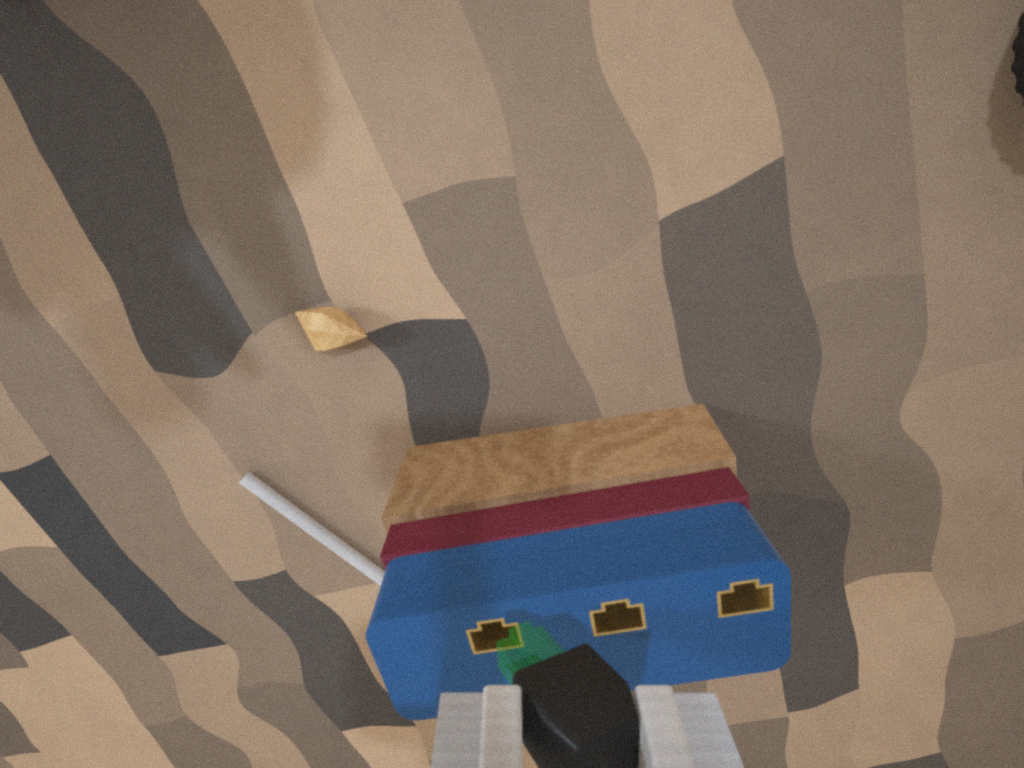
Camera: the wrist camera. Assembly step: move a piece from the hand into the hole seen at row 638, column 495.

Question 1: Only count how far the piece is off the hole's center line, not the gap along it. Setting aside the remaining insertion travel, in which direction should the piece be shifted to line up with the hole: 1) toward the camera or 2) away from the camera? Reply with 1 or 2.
2

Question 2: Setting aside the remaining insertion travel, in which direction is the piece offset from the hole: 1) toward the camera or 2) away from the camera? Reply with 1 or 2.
1

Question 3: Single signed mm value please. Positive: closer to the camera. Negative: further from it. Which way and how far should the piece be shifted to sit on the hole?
-10.6

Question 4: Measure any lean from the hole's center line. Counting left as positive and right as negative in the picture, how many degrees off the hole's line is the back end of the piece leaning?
-26°

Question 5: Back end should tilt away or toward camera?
away

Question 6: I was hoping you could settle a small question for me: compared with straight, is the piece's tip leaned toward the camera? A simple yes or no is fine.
No

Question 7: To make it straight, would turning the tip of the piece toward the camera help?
Yes

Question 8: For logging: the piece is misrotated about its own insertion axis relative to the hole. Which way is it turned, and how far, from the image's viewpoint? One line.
clockwise 12 degrees

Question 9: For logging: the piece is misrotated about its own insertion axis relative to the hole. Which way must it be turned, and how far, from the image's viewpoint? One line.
counterclockwise 12 degrees

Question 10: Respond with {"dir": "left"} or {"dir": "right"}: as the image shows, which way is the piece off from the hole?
{"dir": "right"}
